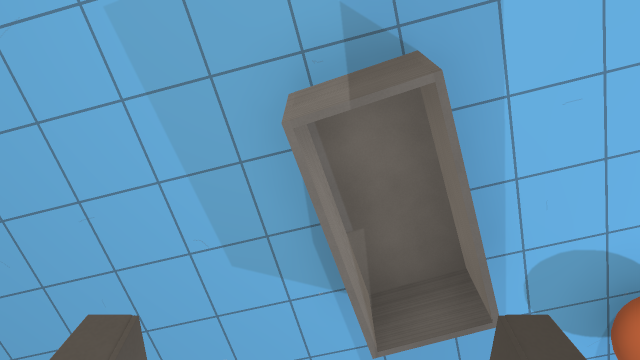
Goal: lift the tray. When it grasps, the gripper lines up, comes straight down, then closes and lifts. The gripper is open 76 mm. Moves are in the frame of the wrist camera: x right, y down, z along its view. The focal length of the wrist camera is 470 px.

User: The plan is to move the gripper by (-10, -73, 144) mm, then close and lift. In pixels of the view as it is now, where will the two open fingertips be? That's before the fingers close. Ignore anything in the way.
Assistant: (227, 110) and (372, 110)

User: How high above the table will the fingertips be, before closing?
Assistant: 15 mm

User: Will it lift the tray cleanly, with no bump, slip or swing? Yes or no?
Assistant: Yes

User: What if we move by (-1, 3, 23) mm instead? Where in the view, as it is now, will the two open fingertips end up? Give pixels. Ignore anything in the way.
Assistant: (173, 325) and (458, 325)
